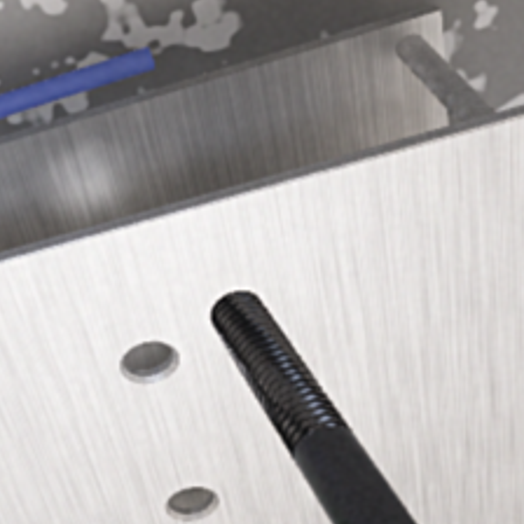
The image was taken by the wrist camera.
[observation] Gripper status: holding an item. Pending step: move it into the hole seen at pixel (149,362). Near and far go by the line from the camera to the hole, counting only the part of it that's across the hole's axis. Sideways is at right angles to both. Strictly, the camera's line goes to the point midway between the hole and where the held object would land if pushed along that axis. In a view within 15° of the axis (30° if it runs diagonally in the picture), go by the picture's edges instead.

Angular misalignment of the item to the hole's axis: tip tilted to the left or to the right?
Left
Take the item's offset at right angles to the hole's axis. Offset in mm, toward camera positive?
26 mm
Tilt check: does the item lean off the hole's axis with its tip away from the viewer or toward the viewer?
Away
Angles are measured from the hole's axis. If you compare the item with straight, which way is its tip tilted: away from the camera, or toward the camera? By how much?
Away from the camera, 5 degrees
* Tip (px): (235, 310)
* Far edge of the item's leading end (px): (242, 330)
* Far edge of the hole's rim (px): (156, 379)
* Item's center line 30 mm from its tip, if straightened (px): (311, 482)
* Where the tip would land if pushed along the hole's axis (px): (198, 229)
